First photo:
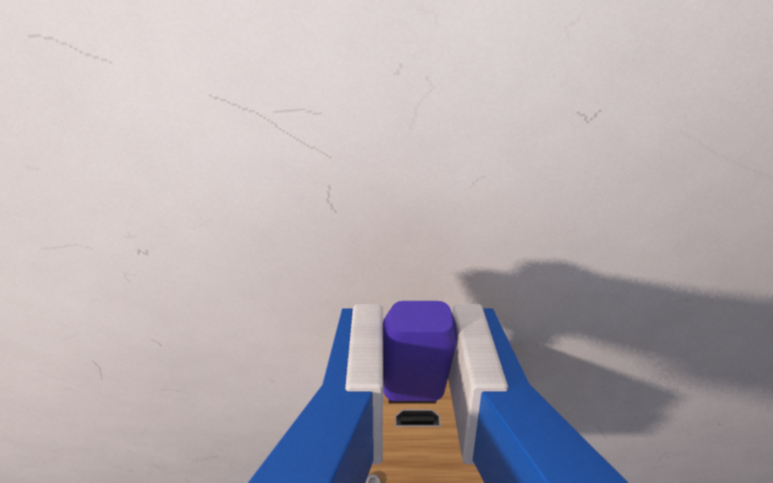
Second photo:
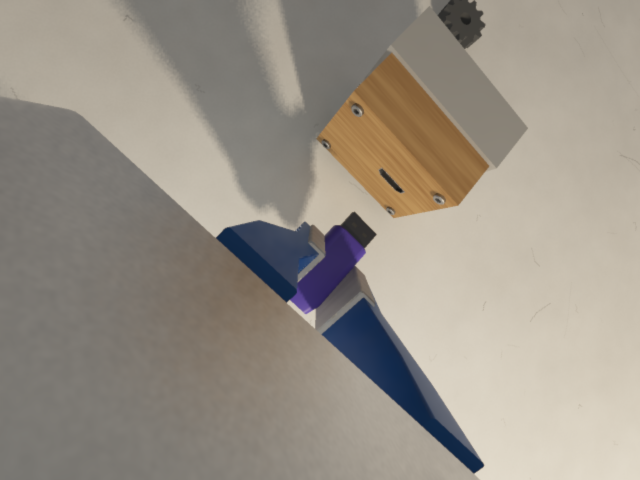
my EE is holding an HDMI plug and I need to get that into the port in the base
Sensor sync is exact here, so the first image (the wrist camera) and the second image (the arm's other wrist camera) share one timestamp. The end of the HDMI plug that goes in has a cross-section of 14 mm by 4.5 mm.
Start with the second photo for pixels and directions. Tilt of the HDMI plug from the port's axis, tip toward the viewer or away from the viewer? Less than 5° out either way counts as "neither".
neither

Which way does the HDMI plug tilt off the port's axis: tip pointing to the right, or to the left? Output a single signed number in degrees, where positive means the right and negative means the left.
+1

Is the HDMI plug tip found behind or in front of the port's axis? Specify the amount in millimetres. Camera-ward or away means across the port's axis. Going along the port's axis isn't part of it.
in front, 1.2 mm

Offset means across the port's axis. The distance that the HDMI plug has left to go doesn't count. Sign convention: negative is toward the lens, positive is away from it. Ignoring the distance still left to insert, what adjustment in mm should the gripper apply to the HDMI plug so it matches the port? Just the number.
1.2
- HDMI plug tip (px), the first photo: (411, 396)
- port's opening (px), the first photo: (417, 417)
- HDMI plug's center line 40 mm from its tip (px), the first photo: (420, 327)
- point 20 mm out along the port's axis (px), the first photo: (420, 395)
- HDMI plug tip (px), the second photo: (363, 223)
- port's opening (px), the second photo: (390, 181)
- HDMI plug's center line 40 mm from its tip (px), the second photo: (300, 293)
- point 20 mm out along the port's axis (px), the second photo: (362, 213)
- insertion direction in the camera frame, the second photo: [0.65, -0.73, 0.21]
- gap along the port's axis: 23.6 mm
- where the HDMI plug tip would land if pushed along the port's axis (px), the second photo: (396, 184)
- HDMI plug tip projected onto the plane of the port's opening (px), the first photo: (409, 423)

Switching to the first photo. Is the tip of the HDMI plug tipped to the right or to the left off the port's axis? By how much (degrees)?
left, 1°

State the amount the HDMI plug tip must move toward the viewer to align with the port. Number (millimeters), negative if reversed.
-2.3

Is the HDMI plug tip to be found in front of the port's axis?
yes
